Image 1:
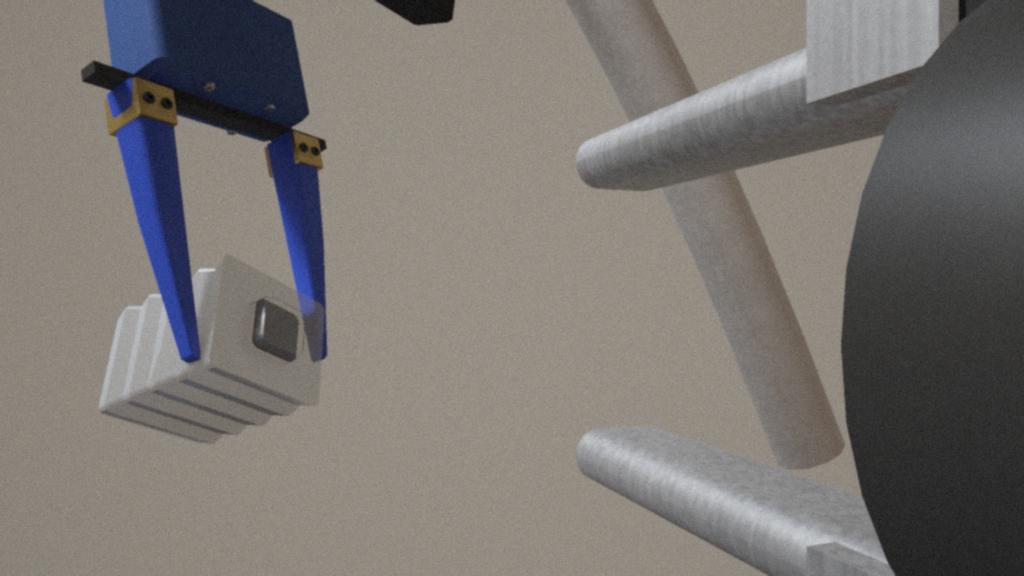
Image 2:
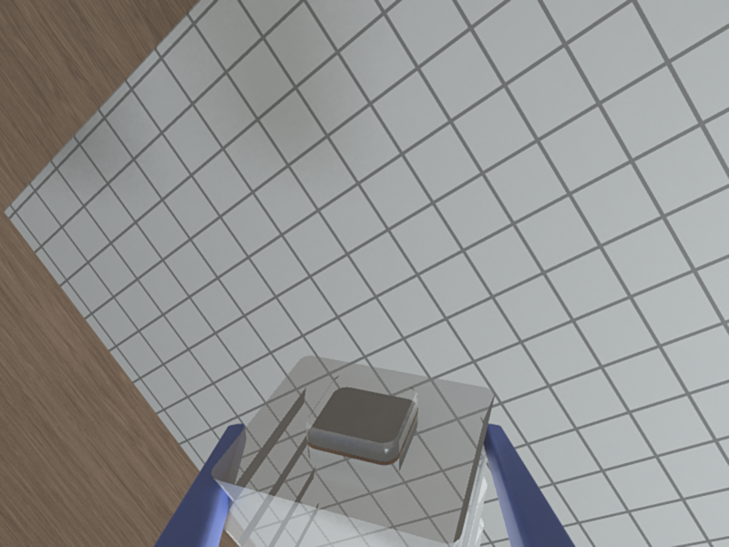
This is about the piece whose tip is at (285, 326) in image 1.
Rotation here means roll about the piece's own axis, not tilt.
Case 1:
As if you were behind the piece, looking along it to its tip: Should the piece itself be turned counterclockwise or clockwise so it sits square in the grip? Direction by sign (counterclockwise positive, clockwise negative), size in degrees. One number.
-20

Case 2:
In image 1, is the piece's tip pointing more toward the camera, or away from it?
toward
